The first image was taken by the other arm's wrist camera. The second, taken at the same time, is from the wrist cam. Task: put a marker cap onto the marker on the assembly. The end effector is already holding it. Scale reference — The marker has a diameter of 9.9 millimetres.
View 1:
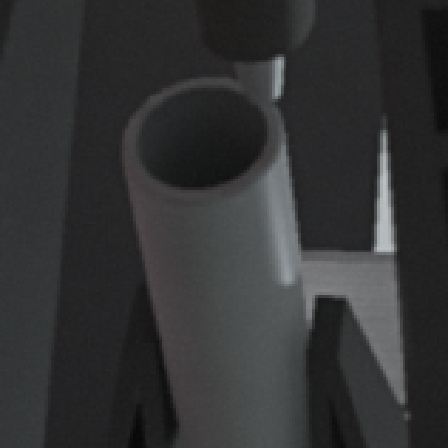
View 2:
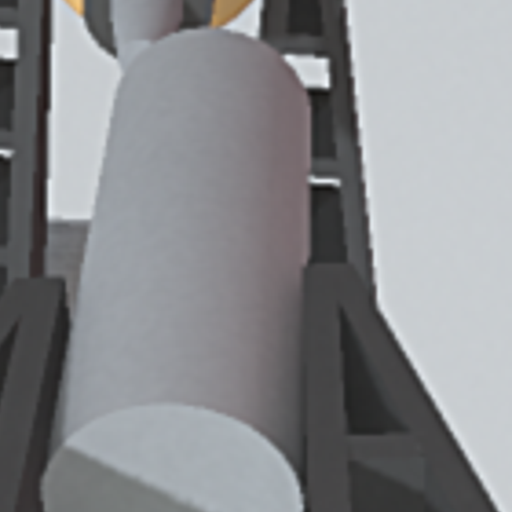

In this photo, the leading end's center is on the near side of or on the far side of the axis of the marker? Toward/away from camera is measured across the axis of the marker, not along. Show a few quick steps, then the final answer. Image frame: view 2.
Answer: View 2: leading end at (212, 115), marker at (140, 60)
View 1: leading end at (202, 136), marker at (262, 90)
Let g be the gap along the axis, d the offset away from view 2's camera, and s the offset to the right in view 2
s ≈ 4.9 mm
In view 2 it looks 2.9 mm out along the axis: 0.46 g + 0.89 d - 0.04 s = 2.9
In view 1 it looks 2.9 mm out along the axis: 0.68 g + 0.73 d - 0.05 s = 2.9
Solving: g = 2.0 mm, d = 2.4 mm
So: far side
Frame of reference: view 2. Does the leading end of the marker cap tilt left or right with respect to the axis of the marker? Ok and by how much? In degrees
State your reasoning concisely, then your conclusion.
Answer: Leading end at (212, 115)
30 mm back along its center line: (183, 390)
If it were straight, that would be at (196, 390)
The difference has a component of 12.5 px left
At about 19.03 px/mm, that's 12.5 / 19.03 = 0.7 mm
Its back end leans asin(0.7 / 30) = 1° that way, so its leading end points right
So: right, 1 degree
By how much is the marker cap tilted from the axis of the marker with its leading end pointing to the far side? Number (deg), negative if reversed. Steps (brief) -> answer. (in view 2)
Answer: Leading end at (212, 115)
30 mm back along its center line: (183, 390)
If it were straight, that would be at (196, 390)
The difference has a component of 1.2 px to the far side
At about 15.3 px/mm, that's 1.2 / 15.3 = 0.1 mm
Its back end leans asin(0.1 / 30) = 0° that way
So: 0
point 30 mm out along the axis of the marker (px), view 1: (287, 325)
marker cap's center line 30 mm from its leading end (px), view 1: (241, 367)
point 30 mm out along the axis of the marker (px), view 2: (108, 322)
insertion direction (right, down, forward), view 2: [0.00, -0.58, 0.81]
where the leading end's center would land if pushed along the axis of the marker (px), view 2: (212, 100)
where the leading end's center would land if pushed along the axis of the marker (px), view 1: (199, 117)
